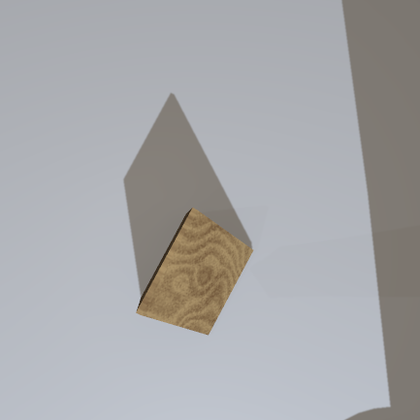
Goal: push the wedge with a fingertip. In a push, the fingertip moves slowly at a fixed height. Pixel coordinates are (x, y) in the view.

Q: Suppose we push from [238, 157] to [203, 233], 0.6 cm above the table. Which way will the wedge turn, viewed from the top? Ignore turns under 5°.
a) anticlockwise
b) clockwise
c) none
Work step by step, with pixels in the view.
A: In the view, it goes mostly down.
The center of mass is at [189, 270].
The push's line passes through the center of mass.
Pushing down, through the center of mass, slides it with almost no turn.
Answer: c
